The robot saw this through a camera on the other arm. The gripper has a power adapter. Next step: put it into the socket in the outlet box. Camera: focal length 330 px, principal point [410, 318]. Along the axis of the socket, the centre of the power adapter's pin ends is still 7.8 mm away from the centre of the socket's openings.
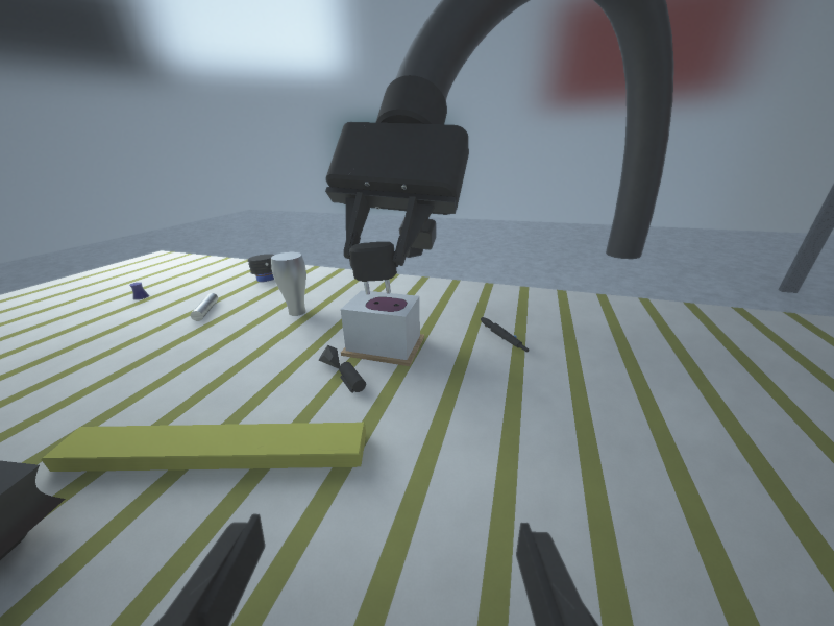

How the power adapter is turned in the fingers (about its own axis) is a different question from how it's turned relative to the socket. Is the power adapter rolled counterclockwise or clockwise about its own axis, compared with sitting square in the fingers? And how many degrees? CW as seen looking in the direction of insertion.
Counterclockwise, 13 degrees

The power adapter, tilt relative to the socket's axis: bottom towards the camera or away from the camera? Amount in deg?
Towards, 1 degree

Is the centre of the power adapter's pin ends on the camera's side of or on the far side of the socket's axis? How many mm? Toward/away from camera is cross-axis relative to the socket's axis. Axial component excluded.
Can't tell exactly from this view: somewhere between 4.0 mm to the far side and 14.0 mm to the far side. I'd look again from closer, or from another side.

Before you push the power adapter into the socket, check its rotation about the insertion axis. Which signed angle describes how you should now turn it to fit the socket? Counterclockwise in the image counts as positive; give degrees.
-13°
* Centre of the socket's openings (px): [386, 303]
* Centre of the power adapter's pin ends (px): [378, 293]
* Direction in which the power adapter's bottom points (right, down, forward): [0.09, 0.89, 0.44]
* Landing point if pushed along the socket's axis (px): [378, 301]
